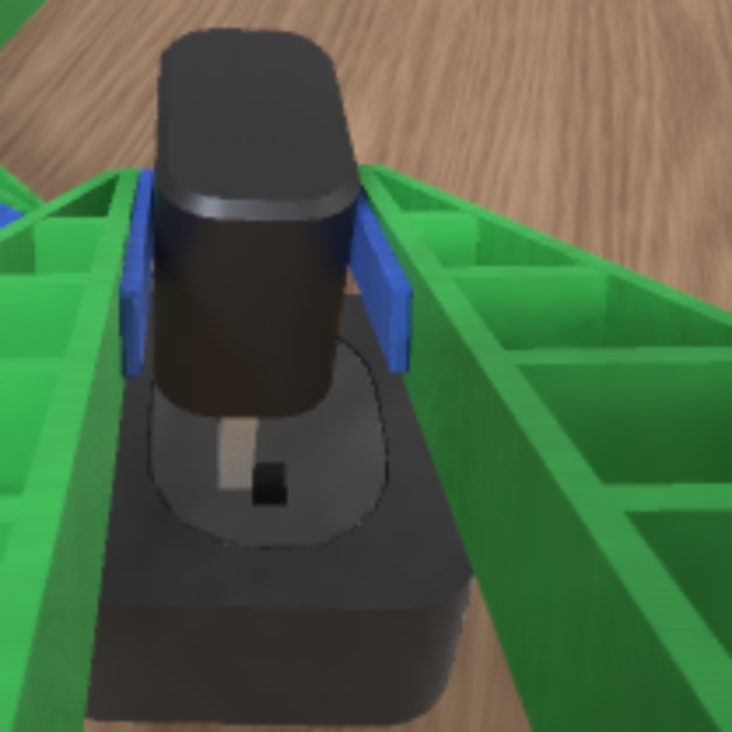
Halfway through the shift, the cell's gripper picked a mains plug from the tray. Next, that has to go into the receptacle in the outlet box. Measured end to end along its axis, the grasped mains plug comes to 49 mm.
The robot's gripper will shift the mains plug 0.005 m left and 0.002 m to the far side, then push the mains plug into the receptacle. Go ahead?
Not yet. That move goes the wrong way. Move the mains plug 0.005 m right and 0.002 m to the far side. Then slide it straight in.
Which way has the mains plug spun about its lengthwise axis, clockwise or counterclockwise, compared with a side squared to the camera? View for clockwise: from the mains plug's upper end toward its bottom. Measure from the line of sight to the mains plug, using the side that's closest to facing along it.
Counterclockwise
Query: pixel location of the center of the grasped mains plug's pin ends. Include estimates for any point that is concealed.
(231, 404)
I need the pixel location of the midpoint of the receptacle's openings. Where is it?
(265, 418)
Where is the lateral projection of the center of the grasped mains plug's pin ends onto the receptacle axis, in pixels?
(267, 393)
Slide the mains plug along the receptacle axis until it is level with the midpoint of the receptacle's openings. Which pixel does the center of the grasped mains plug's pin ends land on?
(230, 429)
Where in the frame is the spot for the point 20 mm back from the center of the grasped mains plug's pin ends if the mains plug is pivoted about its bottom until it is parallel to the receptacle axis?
(234, 296)
